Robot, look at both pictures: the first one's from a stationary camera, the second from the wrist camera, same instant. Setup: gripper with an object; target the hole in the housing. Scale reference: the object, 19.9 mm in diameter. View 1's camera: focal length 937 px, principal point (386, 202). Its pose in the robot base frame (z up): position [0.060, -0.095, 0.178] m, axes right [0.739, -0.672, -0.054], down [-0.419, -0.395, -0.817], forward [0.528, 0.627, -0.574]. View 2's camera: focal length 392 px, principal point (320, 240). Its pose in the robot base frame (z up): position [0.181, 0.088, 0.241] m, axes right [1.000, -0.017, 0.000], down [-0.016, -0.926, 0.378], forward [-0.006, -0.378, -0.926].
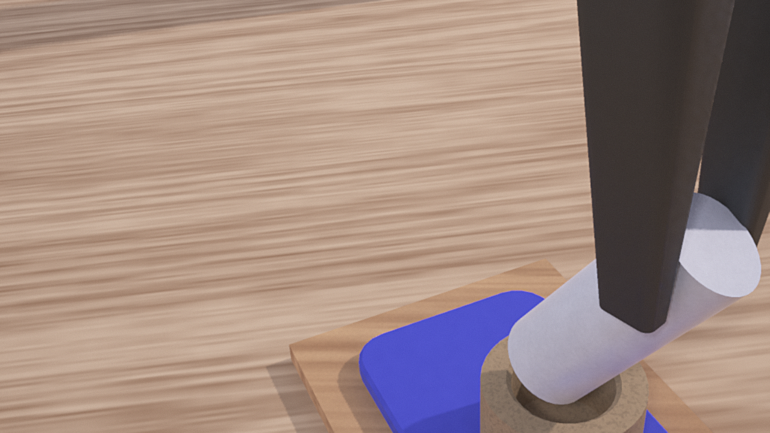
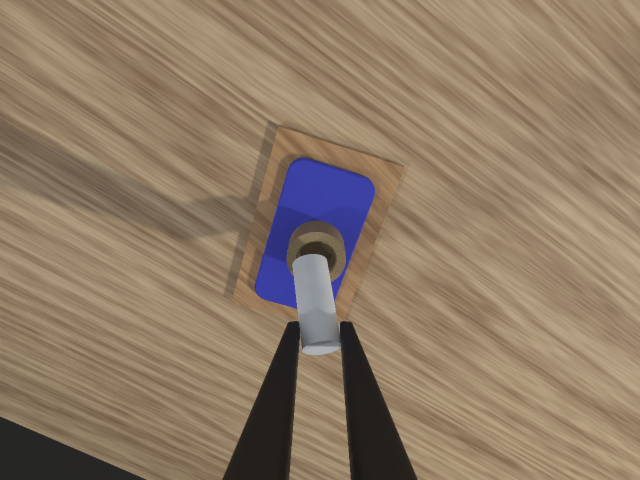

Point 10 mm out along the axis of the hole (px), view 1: (566, 346)
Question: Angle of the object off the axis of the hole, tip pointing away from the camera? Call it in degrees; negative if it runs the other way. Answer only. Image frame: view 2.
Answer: -33
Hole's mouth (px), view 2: (316, 259)
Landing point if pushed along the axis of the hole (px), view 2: (310, 257)
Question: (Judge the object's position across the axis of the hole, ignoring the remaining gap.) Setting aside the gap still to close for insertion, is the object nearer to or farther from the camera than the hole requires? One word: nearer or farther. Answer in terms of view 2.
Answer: nearer
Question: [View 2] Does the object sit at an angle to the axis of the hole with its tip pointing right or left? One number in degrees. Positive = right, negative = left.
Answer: -9
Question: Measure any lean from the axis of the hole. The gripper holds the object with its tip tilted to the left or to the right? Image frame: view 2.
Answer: The tip is tilted to the left.
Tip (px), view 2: (309, 263)
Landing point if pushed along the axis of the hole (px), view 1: (547, 385)
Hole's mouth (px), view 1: (563, 380)
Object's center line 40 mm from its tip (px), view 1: (675, 269)
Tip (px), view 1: (549, 358)
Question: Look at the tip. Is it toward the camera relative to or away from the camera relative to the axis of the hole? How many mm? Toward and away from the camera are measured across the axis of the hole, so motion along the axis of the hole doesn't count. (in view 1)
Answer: Toward, 2.0 mm
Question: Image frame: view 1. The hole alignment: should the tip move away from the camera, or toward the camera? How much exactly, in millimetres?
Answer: Away, 2.0 mm
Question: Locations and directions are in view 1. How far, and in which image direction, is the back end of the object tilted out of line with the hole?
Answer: 31° to the right
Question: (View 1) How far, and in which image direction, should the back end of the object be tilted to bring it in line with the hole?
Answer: 31° to the left
